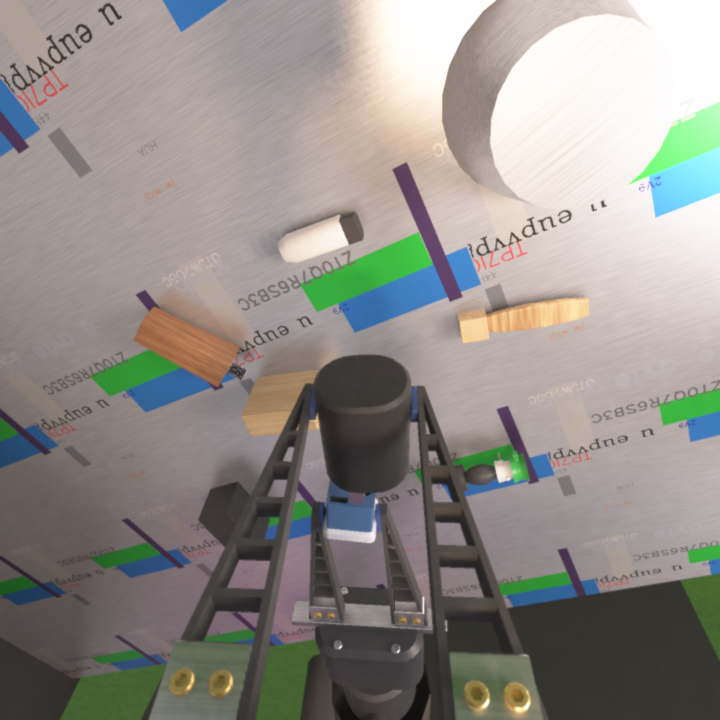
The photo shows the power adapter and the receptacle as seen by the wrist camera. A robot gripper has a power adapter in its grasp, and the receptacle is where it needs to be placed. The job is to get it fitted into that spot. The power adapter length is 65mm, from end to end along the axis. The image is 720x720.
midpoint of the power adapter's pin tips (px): (369, 489)
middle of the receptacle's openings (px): (352, 488)
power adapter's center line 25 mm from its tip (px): (366, 452)
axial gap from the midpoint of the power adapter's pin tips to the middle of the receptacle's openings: 3.7 mm
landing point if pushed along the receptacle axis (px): (368, 494)
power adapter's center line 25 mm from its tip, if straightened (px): (371, 451)
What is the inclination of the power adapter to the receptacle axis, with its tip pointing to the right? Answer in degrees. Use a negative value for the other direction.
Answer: 4
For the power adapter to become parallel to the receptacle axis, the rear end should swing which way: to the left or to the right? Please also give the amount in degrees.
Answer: right, 4°
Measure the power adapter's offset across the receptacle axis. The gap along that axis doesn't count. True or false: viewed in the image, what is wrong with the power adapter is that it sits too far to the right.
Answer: True
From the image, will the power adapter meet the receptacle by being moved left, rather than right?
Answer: Yes
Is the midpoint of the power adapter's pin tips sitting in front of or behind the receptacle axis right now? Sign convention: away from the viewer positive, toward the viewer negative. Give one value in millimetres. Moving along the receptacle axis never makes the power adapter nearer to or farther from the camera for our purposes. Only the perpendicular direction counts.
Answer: -2.6
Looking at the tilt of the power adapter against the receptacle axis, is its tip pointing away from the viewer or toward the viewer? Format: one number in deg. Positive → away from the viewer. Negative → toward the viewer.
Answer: 1
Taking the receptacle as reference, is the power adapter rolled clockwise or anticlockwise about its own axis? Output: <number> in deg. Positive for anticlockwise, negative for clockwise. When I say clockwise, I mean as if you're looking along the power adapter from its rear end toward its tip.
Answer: 5
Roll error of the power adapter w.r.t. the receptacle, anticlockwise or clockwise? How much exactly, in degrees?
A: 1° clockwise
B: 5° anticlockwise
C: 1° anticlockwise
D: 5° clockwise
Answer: B
